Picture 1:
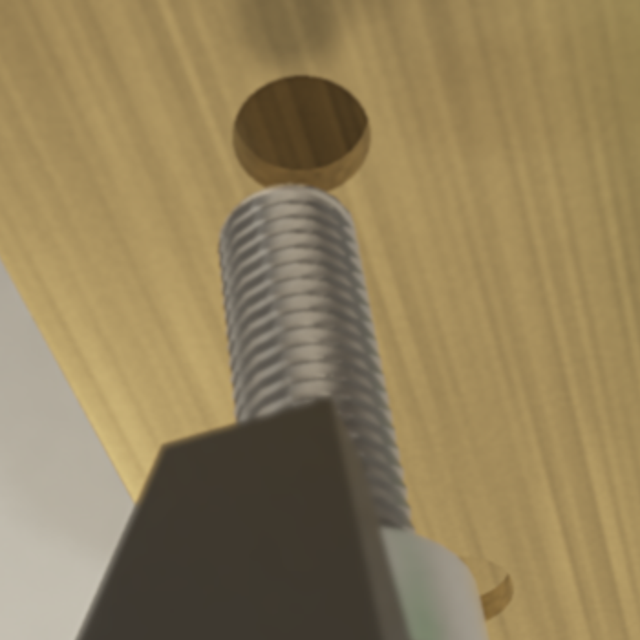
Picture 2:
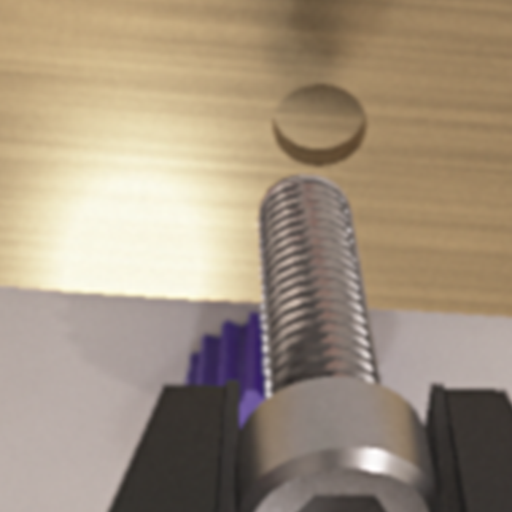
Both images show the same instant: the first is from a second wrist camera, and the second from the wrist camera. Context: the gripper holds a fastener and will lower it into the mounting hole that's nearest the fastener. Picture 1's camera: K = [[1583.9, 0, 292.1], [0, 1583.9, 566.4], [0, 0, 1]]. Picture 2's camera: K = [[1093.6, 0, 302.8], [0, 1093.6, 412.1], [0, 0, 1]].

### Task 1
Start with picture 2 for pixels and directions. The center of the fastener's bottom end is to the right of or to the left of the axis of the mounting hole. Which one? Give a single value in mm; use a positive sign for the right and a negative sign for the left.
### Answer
-1.8

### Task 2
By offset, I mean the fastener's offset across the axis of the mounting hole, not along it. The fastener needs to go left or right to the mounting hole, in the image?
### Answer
Right

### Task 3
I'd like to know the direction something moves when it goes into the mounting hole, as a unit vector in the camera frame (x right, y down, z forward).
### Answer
[0.00, -0.74, 0.67]

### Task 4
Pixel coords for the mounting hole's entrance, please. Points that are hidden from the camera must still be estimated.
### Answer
(319, 126)

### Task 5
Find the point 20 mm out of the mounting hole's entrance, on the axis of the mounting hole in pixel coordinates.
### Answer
(322, 238)

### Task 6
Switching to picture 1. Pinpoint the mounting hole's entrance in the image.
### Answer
(301, 137)

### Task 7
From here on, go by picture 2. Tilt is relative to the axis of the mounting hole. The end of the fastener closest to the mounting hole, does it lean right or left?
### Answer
It leans left.

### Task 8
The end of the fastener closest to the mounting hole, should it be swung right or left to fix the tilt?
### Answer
It should be swung right.

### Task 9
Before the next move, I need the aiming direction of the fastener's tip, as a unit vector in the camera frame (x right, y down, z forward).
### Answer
[-0.06, -0.69, 0.72]

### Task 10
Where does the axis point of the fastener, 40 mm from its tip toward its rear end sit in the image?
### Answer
(336, 497)

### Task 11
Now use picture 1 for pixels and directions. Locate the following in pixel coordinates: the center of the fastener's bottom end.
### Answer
(286, 238)

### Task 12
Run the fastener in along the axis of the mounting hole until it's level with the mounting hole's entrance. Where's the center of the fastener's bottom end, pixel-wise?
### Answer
(286, 120)

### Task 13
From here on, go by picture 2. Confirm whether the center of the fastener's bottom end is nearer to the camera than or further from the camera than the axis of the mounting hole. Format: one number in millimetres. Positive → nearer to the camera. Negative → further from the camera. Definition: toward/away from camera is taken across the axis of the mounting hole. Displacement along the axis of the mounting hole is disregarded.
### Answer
-0.5

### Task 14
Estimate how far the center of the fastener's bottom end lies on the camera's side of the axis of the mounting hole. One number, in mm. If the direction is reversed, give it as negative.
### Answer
-0.5

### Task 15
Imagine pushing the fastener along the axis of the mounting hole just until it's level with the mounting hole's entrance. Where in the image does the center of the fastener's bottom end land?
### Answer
(303, 130)

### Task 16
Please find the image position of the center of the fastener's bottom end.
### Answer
(304, 212)

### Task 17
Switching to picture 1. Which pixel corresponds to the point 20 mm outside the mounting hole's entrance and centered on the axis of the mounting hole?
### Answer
(303, 298)

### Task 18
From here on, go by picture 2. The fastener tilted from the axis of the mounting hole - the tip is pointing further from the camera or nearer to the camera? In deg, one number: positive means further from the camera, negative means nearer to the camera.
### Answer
4

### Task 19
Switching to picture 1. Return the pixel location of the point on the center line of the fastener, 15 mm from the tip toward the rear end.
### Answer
(307, 383)
